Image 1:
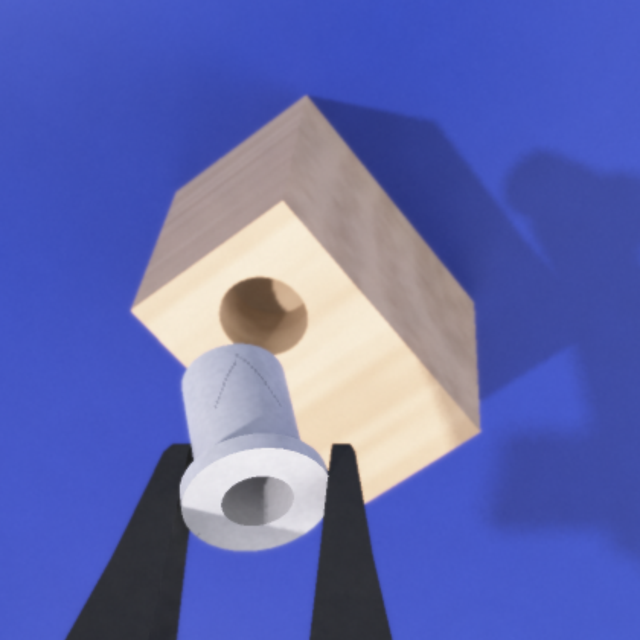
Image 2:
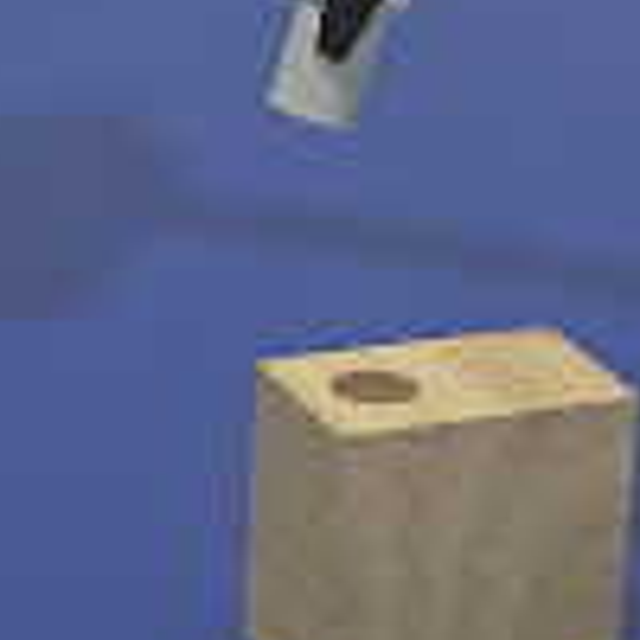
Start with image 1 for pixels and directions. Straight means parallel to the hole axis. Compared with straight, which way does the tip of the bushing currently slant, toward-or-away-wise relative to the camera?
Toward the camera
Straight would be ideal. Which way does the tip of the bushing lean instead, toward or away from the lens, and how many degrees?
Toward the lens, 9.2°
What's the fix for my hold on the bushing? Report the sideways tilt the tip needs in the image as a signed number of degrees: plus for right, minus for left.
16.0°
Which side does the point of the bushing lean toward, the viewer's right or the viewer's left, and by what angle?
The viewer's left, 16.0°
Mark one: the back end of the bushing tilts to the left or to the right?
right
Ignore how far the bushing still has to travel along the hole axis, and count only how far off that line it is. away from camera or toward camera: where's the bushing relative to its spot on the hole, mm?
toward camera, 10.2 mm
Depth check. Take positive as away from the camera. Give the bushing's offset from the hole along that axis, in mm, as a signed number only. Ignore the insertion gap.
-10.2
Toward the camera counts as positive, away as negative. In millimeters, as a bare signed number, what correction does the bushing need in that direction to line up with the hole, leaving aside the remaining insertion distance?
-10.2
